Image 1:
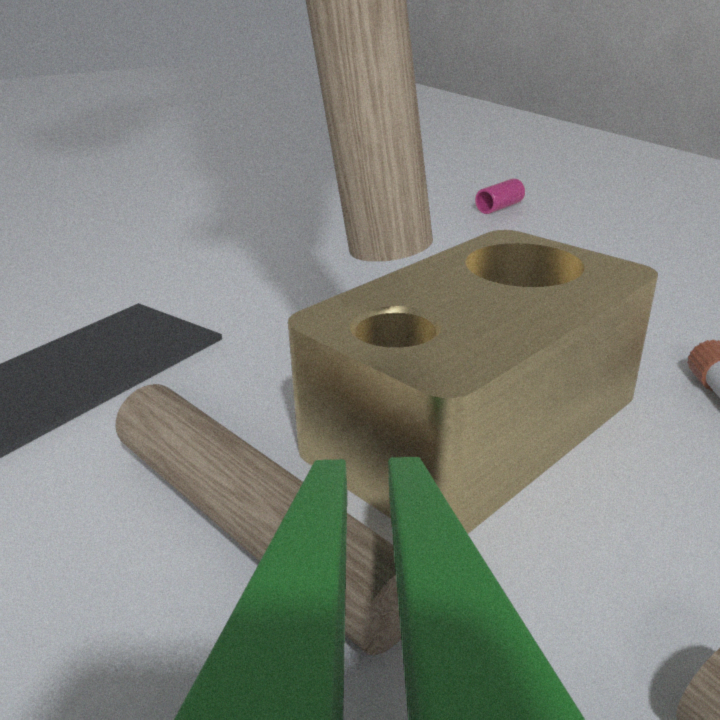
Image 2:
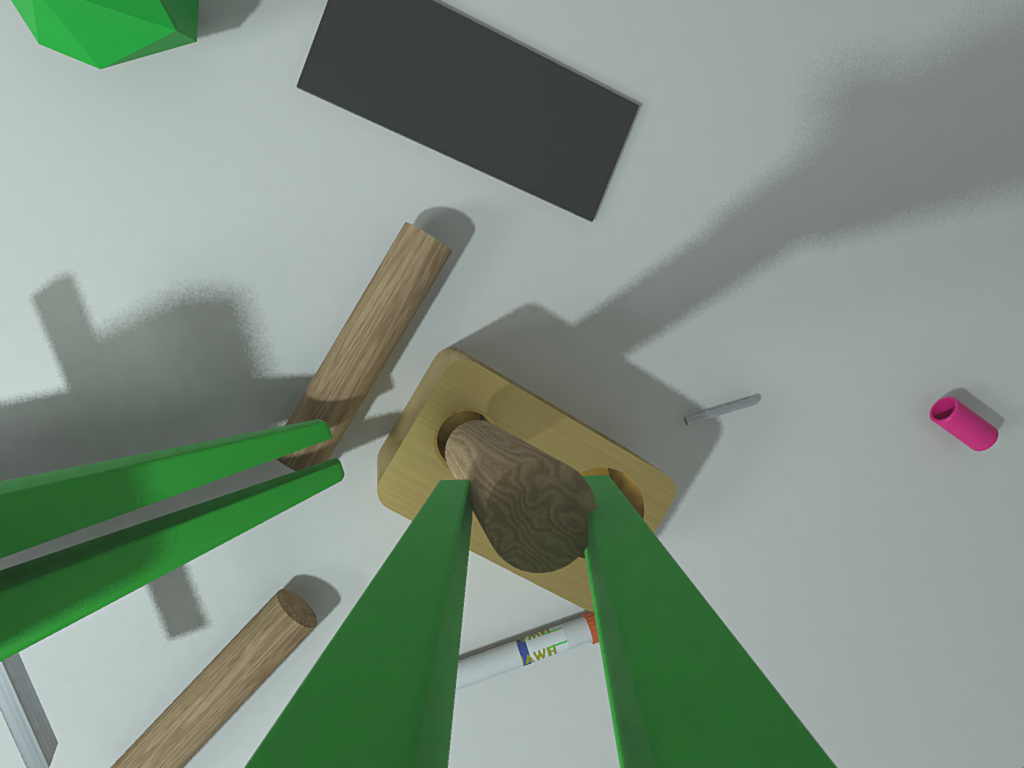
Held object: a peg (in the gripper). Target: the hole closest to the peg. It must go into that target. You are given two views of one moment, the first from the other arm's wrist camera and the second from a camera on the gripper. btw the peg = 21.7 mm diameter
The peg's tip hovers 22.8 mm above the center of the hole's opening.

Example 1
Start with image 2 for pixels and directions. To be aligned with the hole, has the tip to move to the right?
No
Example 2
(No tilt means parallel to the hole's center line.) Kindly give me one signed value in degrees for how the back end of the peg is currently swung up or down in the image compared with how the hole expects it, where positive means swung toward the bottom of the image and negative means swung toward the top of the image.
-8°
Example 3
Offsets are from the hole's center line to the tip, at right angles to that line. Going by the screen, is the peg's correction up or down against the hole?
The correction is down on the screen.
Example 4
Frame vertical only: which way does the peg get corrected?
Toward the bottom
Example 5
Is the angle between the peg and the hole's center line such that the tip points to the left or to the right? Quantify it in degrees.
Right, 1°
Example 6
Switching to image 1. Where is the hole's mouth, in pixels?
[395, 325]
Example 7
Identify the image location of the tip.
[390, 245]
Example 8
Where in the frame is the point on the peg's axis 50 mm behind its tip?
[360, 34]
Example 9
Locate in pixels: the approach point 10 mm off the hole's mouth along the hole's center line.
[395, 292]
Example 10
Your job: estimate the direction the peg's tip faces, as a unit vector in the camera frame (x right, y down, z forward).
[0.16, 0.86, 0.48]
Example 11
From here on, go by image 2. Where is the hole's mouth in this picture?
[467, 440]
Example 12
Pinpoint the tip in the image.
[477, 452]
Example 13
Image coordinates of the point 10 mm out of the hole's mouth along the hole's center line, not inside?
[470, 447]
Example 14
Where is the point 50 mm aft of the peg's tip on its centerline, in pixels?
[498, 473]
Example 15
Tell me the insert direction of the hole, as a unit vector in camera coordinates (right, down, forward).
[-0.19, -0.15, 0.97]
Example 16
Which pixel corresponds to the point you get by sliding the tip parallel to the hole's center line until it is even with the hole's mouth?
[468, 437]
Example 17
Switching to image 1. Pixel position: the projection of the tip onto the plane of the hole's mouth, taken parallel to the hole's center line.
[390, 324]
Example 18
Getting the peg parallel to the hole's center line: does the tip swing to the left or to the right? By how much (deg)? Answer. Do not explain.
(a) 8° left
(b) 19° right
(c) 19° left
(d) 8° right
a
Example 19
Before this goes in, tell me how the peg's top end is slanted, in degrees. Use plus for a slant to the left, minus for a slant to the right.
+8°
